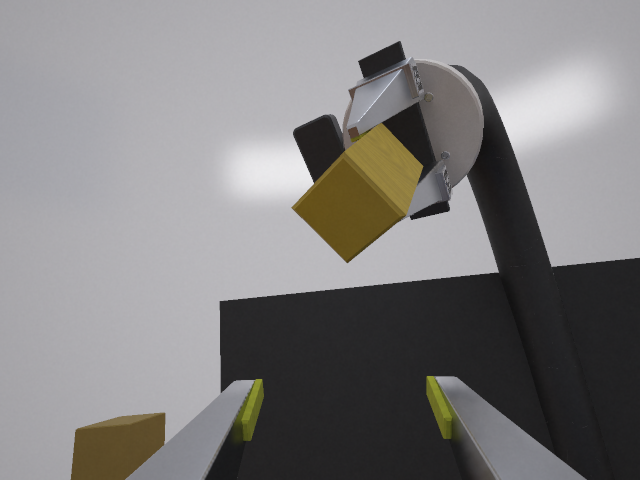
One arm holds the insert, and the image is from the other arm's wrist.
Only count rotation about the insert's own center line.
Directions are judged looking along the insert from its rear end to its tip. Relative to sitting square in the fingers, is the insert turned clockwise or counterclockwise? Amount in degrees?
Clockwise, 25°
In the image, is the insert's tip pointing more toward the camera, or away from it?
Toward
